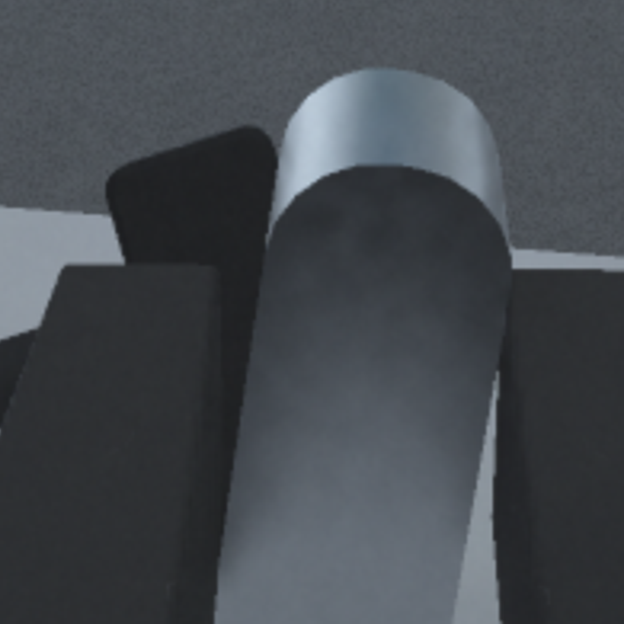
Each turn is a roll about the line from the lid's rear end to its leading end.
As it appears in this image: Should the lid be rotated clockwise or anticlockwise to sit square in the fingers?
Anticlockwise

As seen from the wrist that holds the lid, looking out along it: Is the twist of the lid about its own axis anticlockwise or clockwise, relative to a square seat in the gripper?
Clockwise

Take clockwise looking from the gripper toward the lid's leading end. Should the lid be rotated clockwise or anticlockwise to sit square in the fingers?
Anticlockwise

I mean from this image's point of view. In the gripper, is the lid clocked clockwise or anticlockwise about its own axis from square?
Clockwise
